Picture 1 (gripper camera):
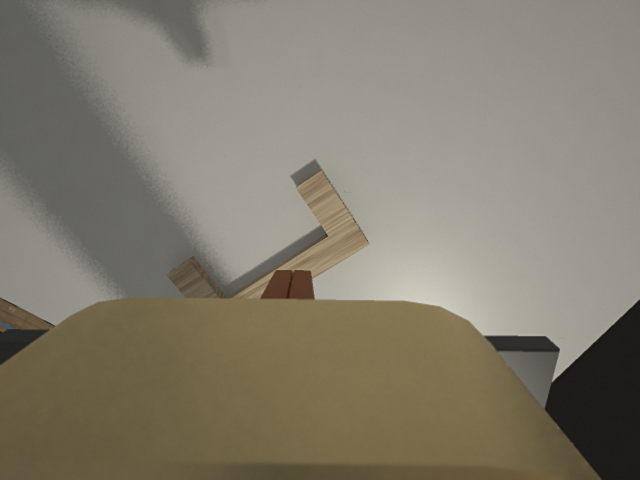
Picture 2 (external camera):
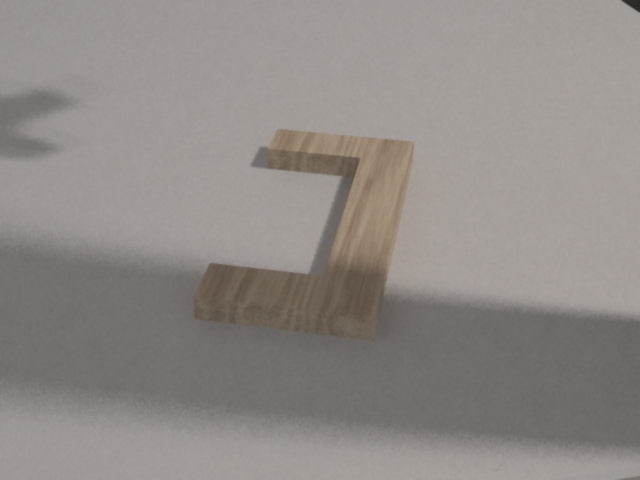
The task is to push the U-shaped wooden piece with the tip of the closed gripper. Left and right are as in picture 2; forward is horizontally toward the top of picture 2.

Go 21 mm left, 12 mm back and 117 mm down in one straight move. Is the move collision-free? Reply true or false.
true
